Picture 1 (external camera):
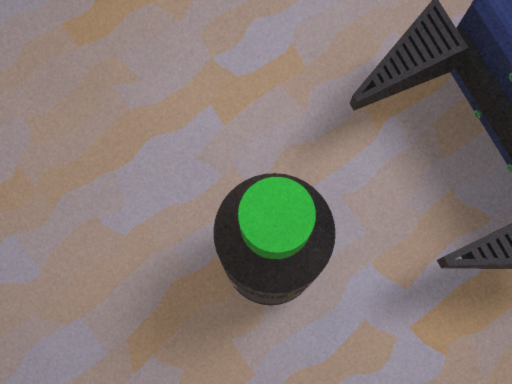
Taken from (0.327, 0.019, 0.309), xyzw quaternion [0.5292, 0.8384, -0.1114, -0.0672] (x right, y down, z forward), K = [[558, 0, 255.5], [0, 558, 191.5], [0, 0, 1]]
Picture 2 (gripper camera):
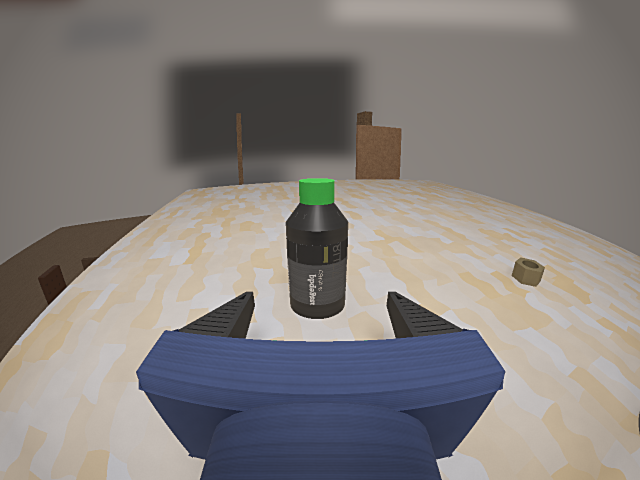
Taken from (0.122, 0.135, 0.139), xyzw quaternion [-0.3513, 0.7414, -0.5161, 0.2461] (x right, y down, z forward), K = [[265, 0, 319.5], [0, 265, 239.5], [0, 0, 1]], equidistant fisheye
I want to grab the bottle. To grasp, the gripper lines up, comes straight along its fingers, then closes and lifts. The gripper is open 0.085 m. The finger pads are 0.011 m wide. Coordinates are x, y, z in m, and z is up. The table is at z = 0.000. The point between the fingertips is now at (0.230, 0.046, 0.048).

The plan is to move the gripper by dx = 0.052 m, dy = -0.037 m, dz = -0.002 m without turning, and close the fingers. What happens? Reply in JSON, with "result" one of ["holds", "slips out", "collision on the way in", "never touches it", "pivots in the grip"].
{"result": "holds"}

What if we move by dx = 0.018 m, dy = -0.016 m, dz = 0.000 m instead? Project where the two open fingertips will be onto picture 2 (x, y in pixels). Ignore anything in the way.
(262, 280) and (380, 280)

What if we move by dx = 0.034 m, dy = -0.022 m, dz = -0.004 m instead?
(259, 275) and (369, 275)

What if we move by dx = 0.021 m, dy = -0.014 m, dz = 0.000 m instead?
(258, 280) and (376, 280)

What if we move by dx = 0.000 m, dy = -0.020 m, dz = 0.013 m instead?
(279, 272) and (407, 271)
